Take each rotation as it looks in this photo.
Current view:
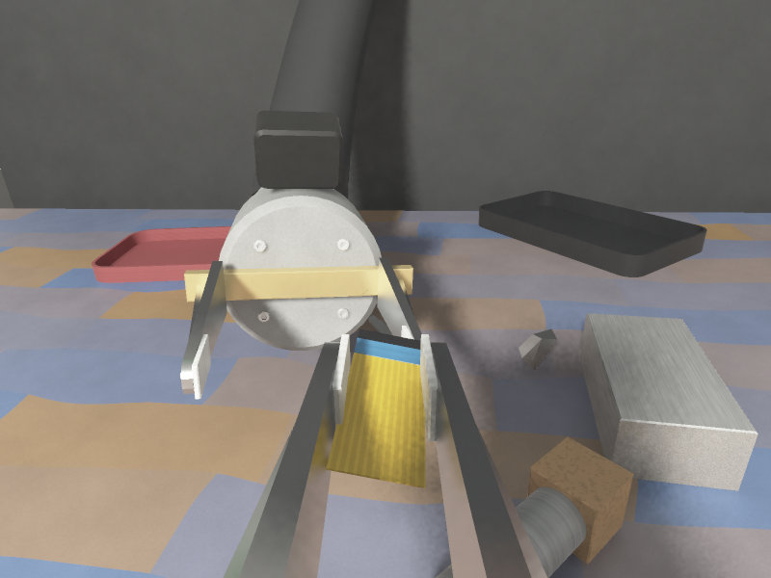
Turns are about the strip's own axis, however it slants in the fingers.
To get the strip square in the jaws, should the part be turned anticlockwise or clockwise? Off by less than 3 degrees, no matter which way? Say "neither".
Anticlockwise
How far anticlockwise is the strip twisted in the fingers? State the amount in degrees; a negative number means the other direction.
-10
